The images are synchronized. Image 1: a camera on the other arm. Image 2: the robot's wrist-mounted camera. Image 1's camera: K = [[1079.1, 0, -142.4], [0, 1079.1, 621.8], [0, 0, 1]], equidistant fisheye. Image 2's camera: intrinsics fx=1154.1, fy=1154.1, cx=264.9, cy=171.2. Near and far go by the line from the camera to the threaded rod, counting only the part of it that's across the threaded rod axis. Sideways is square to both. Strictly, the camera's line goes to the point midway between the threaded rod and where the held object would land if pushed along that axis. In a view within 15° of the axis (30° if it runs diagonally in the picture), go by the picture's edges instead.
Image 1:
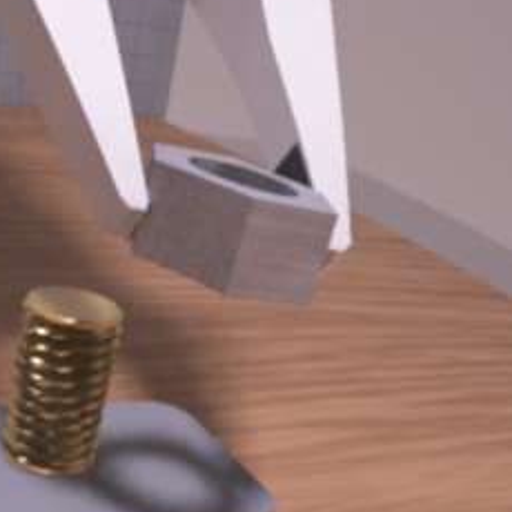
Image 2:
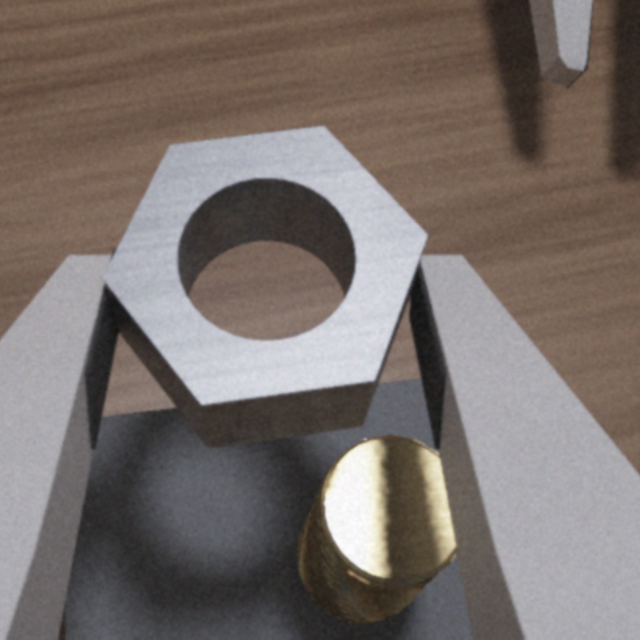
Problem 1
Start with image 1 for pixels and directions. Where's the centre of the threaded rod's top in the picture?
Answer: (75, 303)
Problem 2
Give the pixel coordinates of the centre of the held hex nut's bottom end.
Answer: (218, 265)
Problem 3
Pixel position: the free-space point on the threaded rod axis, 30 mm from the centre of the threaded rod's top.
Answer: (96, 181)
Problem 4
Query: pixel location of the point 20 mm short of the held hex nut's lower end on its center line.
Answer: (243, 178)
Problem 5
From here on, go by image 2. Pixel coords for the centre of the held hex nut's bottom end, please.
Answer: (266, 313)
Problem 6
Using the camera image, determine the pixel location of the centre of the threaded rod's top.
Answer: (394, 506)
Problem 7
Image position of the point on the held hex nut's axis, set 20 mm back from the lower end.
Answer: (266, 257)
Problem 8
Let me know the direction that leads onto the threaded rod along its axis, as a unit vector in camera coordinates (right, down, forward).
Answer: [-0.07, 0.49, 0.87]
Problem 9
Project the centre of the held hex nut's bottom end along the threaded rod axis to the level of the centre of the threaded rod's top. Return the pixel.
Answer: (257, 361)
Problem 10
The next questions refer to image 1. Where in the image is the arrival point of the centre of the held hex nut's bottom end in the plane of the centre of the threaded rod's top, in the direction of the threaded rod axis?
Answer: (197, 351)
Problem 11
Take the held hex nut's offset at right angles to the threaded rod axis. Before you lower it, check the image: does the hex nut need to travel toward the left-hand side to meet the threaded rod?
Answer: Yes
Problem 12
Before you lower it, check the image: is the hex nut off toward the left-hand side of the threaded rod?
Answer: No
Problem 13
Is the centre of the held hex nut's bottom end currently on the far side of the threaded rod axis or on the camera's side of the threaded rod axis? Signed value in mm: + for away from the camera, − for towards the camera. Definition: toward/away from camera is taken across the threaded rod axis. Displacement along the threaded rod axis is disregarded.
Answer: -12.2
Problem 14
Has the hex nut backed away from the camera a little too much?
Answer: No
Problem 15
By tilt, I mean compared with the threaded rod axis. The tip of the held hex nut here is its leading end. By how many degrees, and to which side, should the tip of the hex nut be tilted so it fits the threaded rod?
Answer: 3° to the right
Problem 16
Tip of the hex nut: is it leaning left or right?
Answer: Left.
